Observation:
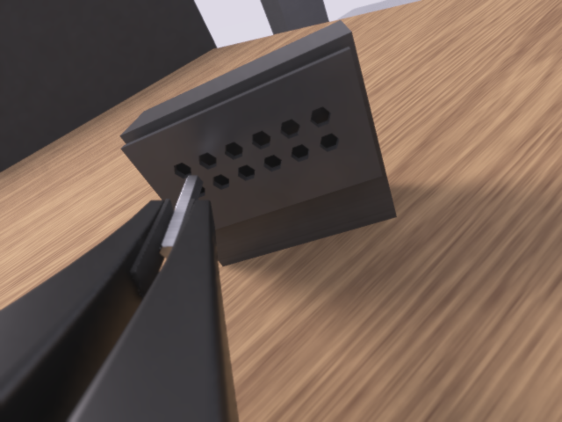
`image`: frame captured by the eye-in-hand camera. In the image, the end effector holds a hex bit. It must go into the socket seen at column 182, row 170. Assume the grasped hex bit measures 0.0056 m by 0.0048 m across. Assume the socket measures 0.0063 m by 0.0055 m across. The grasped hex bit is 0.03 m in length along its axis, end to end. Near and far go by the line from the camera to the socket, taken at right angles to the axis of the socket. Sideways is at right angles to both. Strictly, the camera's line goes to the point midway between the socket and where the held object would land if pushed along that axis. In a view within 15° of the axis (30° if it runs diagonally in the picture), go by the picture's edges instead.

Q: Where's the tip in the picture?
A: (194, 181)

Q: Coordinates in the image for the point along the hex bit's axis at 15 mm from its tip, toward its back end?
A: (184, 211)

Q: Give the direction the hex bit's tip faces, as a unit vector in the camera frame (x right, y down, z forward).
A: [-0.03, -0.62, 0.78]

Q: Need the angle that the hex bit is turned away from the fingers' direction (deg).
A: 2°

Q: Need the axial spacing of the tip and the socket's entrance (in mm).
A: 7.0 mm

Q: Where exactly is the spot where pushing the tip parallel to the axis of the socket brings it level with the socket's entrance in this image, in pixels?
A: (199, 169)

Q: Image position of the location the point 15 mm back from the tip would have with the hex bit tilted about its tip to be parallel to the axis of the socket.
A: (181, 211)

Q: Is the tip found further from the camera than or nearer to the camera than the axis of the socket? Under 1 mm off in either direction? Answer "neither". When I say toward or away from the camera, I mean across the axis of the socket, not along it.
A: nearer

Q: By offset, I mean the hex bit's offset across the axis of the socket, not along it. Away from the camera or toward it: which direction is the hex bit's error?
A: Toward the camera.

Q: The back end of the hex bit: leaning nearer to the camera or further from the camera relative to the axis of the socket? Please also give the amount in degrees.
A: nearer, 1°

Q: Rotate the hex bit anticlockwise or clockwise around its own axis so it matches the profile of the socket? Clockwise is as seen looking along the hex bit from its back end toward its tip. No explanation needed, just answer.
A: anticlockwise

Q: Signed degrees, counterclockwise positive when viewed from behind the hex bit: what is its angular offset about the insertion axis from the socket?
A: -23

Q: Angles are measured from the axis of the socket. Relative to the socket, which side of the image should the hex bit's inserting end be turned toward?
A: Right

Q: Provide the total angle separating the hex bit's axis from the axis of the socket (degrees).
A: 3°
